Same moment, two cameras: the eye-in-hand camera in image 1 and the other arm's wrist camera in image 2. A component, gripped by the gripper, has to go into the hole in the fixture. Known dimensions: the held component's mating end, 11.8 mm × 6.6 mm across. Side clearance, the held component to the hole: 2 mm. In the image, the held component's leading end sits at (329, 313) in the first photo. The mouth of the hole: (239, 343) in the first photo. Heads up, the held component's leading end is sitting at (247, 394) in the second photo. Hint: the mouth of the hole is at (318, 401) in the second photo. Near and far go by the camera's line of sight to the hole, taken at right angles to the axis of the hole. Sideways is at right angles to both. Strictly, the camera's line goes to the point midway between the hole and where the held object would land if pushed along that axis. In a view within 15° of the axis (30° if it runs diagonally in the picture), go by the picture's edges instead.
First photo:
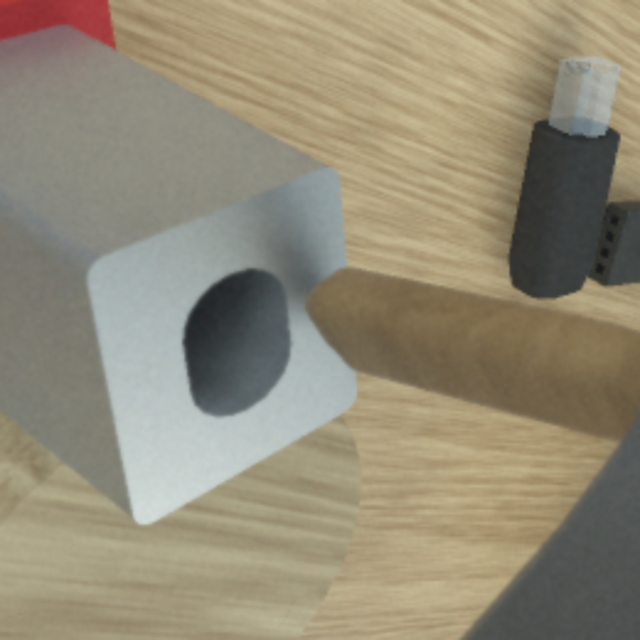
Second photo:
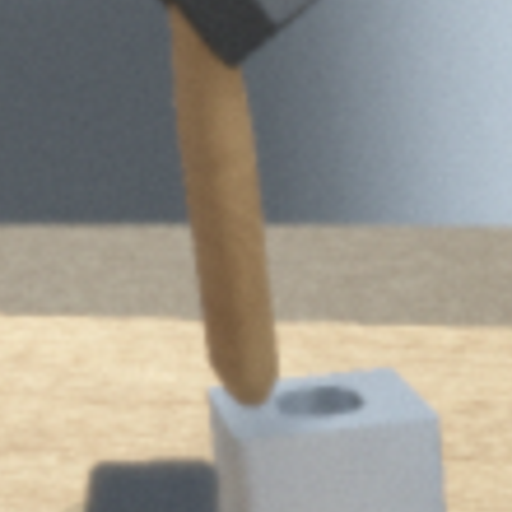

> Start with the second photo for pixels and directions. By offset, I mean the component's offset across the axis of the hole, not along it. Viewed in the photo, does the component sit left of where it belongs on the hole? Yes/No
Yes
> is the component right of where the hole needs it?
no
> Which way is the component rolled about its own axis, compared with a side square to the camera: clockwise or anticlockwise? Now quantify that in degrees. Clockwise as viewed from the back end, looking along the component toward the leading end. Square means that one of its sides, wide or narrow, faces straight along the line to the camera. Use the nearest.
Anticlockwise, 23.2°
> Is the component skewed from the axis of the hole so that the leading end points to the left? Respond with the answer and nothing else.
No
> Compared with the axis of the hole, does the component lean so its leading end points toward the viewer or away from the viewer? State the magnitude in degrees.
Away, 14.7°
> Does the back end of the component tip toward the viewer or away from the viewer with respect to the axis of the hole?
Toward
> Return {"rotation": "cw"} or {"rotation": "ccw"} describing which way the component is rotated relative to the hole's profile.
{"rotation": "ccw"}
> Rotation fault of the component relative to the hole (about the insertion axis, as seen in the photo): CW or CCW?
CCW
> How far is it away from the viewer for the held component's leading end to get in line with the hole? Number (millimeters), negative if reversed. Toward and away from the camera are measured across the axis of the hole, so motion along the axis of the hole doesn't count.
1.0
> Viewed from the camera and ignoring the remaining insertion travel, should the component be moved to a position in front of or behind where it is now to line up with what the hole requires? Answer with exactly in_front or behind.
behind
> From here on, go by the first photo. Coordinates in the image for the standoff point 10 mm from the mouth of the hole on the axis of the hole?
(307, 389)
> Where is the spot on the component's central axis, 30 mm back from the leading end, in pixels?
(559, 369)
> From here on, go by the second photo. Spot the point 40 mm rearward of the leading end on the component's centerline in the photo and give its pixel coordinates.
(209, 91)
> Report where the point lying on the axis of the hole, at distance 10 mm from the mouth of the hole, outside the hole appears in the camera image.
(311, 322)
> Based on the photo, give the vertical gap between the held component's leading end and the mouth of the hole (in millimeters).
1.7 mm
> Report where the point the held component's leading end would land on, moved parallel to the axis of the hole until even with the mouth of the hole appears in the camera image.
(248, 408)
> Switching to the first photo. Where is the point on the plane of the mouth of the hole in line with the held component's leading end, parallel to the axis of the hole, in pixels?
(318, 306)
